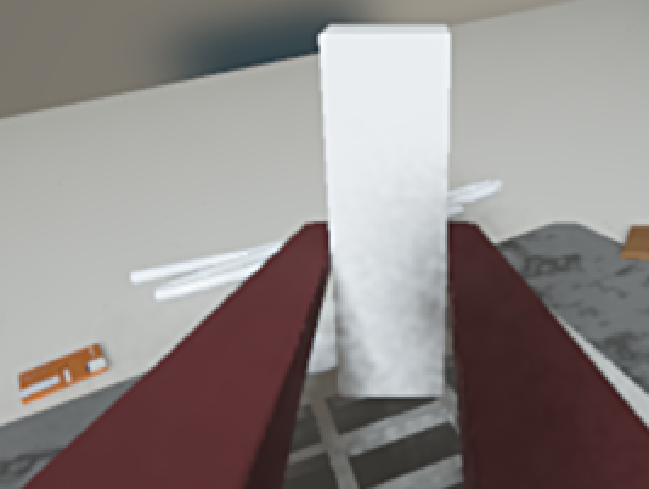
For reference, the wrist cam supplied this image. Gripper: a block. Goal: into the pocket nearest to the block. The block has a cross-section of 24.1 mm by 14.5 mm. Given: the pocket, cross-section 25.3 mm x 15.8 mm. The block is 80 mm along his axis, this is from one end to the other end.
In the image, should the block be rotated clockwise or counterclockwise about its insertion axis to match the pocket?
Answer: counterclockwise
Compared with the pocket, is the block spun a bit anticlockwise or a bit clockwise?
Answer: clockwise
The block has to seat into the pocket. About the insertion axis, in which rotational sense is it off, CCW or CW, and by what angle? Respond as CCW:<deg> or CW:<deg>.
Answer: CW:19
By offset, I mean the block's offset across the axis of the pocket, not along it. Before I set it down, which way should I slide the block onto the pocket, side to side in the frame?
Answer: Left
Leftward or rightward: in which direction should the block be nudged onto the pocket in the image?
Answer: Leftward
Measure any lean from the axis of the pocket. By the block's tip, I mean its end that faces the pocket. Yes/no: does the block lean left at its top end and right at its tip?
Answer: no
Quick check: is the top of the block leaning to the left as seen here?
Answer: No.
